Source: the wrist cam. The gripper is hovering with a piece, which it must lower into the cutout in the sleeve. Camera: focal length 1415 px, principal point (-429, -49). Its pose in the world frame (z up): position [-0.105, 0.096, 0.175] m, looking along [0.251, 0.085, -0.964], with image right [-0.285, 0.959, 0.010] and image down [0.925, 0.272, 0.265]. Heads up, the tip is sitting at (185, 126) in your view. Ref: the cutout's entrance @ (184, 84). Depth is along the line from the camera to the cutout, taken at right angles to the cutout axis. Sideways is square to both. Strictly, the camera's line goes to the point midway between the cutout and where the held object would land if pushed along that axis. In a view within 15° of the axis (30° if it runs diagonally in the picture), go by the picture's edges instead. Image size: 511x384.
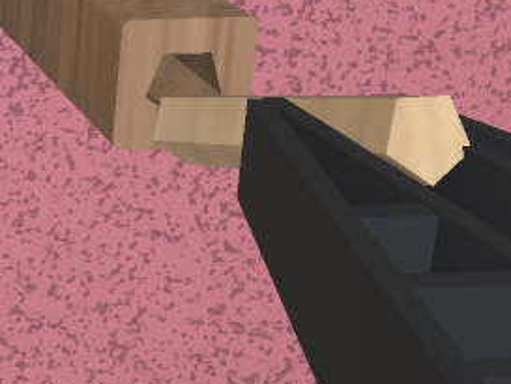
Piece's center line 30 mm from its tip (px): (404, 135)
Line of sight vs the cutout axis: 31°
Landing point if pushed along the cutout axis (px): (170, 113)
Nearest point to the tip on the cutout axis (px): (200, 97)
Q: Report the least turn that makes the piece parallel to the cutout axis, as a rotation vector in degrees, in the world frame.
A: [0, 22, 0]
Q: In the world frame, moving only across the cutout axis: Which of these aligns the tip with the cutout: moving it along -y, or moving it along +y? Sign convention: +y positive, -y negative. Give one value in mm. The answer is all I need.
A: 0
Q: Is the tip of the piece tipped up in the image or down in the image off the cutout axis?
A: Down
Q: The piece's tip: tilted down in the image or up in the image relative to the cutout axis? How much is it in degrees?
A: Down, 20°
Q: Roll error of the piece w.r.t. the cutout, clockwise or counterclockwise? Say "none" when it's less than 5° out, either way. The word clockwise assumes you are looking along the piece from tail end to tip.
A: none
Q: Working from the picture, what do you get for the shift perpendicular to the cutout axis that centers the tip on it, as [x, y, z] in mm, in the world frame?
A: [-3.2, 0.2, 0.0]
